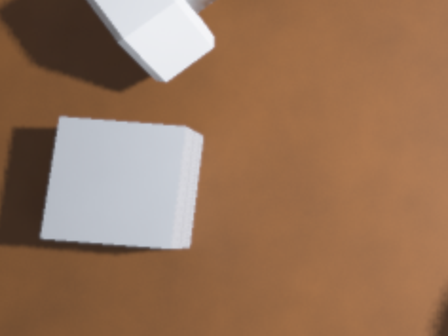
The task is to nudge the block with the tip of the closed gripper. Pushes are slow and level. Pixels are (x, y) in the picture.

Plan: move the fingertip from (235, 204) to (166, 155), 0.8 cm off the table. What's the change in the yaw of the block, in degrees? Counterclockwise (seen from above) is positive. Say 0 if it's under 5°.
19
